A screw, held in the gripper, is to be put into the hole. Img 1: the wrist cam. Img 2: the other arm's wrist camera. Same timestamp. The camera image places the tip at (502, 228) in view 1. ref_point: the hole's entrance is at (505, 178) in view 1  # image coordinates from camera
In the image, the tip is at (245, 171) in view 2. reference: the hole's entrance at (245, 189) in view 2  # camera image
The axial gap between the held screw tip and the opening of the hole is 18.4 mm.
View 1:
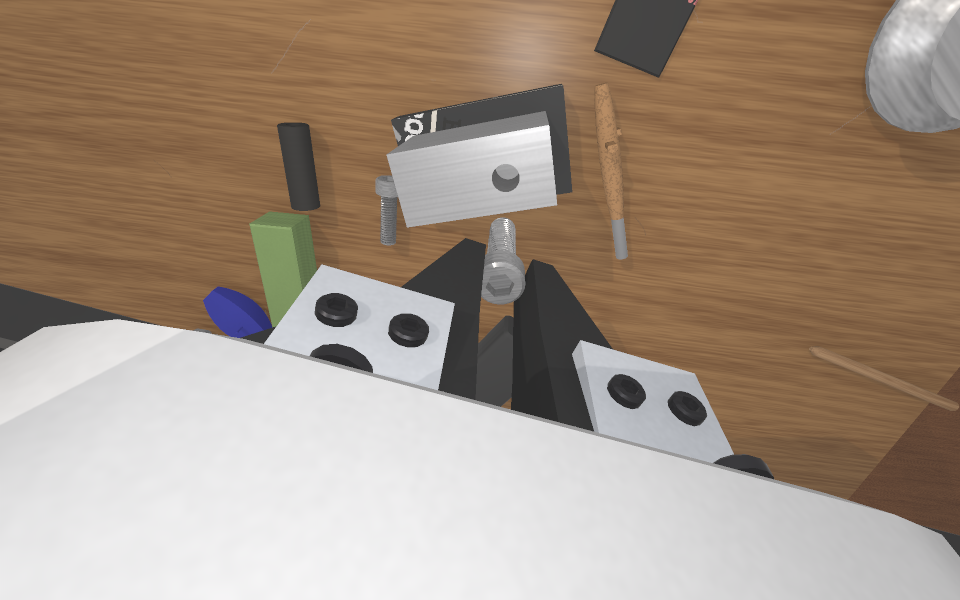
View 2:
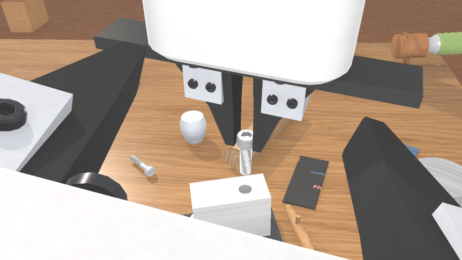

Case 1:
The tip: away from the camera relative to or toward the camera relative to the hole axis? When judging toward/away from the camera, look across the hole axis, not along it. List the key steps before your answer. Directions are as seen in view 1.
View 1: tip at (502, 228), hole at (505, 178)
View 2: tip at (245, 171), hole at (245, 189)
Let g be the gap along the axis, d the offset away from view 1's camera, and s the offset to the right in view 1
s ≈ 1.5 mm
In view 1 it looks 11.1 mm out along the axis: 0.25 g + 0.97 d - 0.02 s = 11.1
In view 2 it looks 8.9 mm out along the axis: 0.74 g - 0.67 d - 0.11 s = 8.9
Solving: g = 18.4 mm, d = 6.7 mm
Answer: Away
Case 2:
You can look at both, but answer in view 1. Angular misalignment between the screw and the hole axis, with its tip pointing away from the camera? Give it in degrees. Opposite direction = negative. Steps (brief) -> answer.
If it were straight, the screw would be seen about 21° from end-on
It's seen about 25° from end-on
Its rear end leans 25 - 21 = 4° away from the camera, so its tip points toward the camera
Answer: -4
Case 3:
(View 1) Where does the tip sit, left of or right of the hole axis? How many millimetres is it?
1.5 mm right
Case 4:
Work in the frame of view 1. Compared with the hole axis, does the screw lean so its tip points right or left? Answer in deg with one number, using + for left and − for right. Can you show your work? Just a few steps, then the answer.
Tip at (502, 228)
20 mm back along its center line: (500, 274)
If it were straight, that would be at (496, 266)
The difference has a component of 5.5 px right
At about 5.25 px/mm, that's 5.5 / 5.25 = 1.0 mm
Its rear end leans asin(1.0 / 20) = 3° that way, so its tip points left
Answer: 3
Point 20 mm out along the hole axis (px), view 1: (500, 201)
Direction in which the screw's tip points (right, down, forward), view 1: [0.06, -0.57, 0.82]
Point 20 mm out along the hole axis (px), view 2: (244, 160)
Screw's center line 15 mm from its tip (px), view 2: (246, 149)
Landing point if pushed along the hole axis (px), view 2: (246, 198)
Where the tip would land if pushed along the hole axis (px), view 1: (506, 204)
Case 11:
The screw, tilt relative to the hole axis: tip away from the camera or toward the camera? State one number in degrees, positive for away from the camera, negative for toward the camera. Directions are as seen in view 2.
5
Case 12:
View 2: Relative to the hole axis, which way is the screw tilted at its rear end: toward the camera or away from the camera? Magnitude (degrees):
5° toward
